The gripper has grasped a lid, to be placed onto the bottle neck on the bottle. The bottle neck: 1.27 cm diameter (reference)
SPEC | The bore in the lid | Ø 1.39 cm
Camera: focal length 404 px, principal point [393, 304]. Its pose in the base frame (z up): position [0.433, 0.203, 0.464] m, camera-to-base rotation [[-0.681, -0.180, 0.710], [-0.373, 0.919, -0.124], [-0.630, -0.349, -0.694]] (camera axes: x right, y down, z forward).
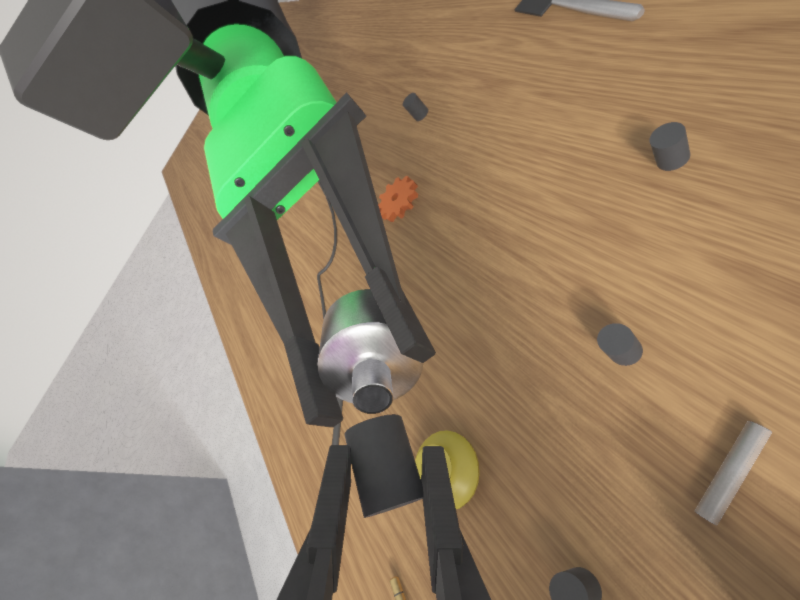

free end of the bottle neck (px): [372, 399]
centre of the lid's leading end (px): [373, 425]
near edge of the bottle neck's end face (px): [372, 383]
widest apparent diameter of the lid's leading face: 60 px
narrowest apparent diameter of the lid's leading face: 14 px
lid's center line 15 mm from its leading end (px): [387, 477]
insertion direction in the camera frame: [-0.08, -0.51, 0.86]
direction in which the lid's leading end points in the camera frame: [-0.29, -0.84, 0.47]
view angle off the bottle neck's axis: 44°
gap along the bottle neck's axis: 7.1 mm
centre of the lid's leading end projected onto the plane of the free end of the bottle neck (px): [372, 407]

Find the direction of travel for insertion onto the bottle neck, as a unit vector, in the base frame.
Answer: [0.76, -0.54, -0.37]

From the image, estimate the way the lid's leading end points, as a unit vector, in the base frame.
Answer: [0.68, -0.72, 0.15]

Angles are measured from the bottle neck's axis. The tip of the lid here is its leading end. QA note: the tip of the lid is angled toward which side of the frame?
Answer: Left

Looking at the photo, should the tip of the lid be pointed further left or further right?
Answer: It should be pointed further right.

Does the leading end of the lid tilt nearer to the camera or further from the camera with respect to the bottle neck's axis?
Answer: nearer

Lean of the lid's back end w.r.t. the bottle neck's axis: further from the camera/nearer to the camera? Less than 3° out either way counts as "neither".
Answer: further

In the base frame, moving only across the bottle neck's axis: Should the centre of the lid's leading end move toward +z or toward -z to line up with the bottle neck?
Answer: +z

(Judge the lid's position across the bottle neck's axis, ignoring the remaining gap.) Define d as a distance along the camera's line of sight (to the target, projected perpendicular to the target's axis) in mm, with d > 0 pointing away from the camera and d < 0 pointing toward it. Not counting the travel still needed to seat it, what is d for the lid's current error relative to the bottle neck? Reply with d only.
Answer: 3.3

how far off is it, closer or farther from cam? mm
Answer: farther, 3.3 mm
